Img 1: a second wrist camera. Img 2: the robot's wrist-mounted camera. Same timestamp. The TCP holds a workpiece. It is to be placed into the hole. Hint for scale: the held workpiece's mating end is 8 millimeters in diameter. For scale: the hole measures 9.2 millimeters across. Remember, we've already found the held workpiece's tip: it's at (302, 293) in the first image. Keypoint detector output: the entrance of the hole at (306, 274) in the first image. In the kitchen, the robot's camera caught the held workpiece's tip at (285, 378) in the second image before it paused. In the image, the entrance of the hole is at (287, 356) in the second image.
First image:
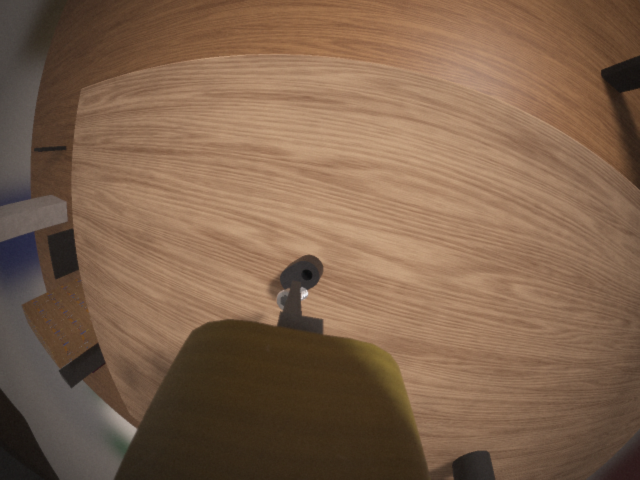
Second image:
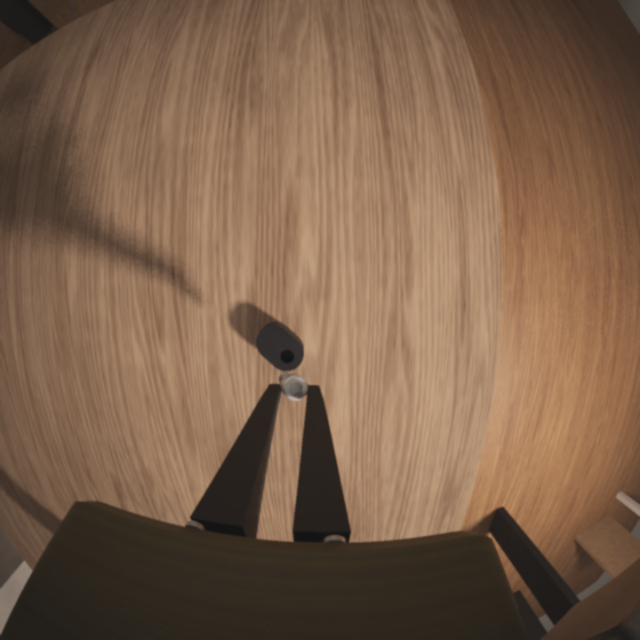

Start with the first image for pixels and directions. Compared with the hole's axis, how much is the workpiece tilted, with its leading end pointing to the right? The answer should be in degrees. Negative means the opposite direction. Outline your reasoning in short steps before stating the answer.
Leading end at (302, 293)
20 mm back along its center line: (290, 298)
If it were straight, that would be at (293, 308)
The difference has a component of 3.0 px to the left
At about 1.64 px/mm, that's 3.0 / 1.64 = 1.8 mm
Its tail end leans asin(1.8 / 20) = 5° that way, so its leading end points to the right
Answer: 5
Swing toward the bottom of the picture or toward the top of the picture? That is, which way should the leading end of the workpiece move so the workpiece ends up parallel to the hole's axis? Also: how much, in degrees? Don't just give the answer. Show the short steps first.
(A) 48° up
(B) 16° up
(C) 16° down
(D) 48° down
Leading end at (302, 293)
20 mm back along its center line: (290, 298)
If it were straight, that would be at (293, 308)
The difference has a component of 8.2 px toward the top of the picture
At about 1.48 px/mm, that's 8.2 / 1.48 = 5.5 mm
Its tail end leans asin(5.5 / 20) = 16° that way, so its leading end points toward the bottom of the picture
Answer: B
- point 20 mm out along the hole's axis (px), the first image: (299, 285)
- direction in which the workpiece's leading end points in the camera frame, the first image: [0.31, 0.03, 0.95]
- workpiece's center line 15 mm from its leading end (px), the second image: (290, 383)
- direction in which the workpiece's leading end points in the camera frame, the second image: [-0.30, 0.02, 0.96]
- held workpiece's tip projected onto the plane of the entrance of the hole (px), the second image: (288, 364)
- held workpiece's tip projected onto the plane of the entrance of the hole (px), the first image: (313, 276)
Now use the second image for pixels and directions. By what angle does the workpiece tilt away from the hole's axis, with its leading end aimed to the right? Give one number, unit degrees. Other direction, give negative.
-12
